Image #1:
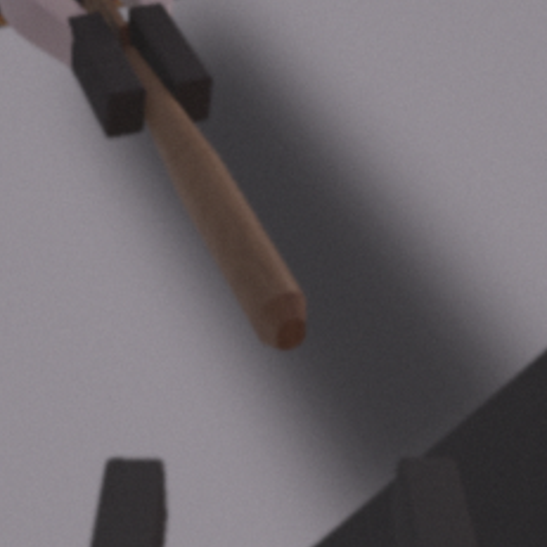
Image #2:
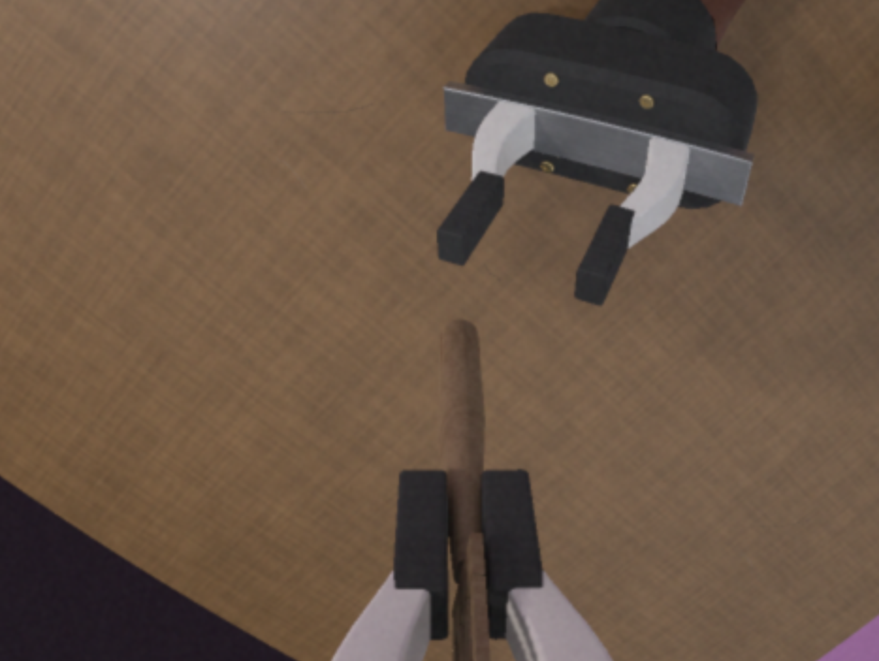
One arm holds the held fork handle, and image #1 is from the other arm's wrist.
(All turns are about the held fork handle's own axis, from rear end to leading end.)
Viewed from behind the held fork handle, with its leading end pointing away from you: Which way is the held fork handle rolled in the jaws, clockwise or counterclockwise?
Clockwise
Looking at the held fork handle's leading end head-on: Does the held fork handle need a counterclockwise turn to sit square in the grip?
No
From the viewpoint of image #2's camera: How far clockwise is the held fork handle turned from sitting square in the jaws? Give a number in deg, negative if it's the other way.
9
